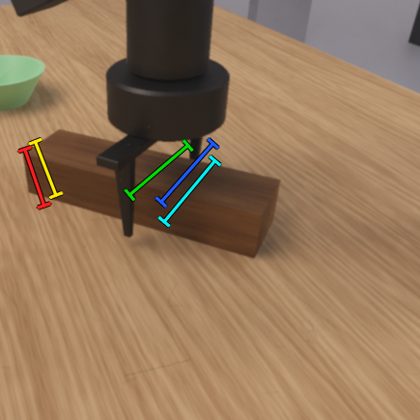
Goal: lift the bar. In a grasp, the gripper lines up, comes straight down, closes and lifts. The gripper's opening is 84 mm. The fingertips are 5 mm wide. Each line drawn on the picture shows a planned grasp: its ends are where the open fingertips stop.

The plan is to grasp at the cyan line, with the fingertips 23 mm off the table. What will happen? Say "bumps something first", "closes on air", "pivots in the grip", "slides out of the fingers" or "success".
success
